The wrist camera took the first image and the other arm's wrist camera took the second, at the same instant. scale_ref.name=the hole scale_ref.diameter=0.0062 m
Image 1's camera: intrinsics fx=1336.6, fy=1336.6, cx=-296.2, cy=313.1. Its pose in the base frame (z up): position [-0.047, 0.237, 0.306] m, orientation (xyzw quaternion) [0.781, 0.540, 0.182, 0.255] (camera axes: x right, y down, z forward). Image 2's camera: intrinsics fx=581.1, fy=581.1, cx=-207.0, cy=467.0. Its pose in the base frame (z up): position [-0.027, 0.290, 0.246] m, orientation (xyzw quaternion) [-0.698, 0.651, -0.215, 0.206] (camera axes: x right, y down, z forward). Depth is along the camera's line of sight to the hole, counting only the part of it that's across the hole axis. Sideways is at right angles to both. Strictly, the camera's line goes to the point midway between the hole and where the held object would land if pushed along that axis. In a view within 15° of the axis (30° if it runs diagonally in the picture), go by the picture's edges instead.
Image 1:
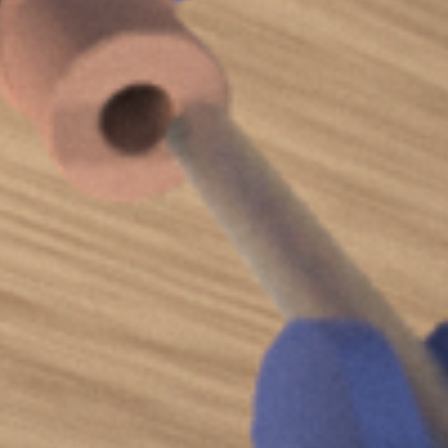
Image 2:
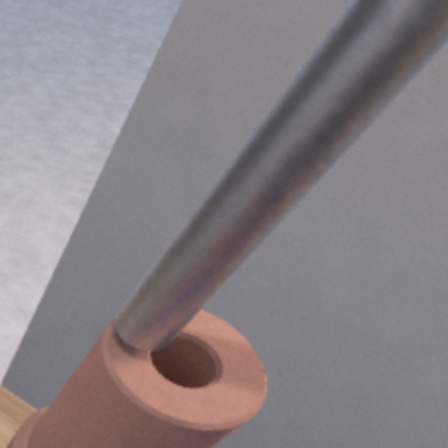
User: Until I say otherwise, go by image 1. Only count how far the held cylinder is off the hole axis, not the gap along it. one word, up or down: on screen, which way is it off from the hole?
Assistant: down

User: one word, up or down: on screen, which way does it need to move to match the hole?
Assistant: up

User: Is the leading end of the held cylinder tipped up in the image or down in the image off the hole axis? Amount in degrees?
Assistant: 0°

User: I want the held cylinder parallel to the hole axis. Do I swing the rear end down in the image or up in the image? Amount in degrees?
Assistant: 0°

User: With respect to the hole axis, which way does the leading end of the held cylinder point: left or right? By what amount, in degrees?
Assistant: 1° right

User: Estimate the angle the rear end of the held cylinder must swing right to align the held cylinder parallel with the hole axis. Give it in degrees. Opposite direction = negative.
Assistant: +1
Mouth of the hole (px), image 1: (138, 119)
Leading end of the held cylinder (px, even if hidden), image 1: (198, 133)
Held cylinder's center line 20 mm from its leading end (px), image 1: (279, 239)
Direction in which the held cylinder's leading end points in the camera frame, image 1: [0.04, -0.49, 0.87]
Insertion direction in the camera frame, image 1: [0.02, -0.49, 0.87]
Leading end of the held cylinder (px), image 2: (140, 331)
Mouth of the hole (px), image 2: (185, 359)
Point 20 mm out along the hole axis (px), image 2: (371, 168)
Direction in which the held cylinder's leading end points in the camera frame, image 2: [-0.02, 0.45, 0.89]
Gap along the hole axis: 0.8 mm
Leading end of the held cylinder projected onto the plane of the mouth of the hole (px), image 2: (135, 337)
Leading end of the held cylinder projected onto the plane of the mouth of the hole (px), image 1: (195, 129)
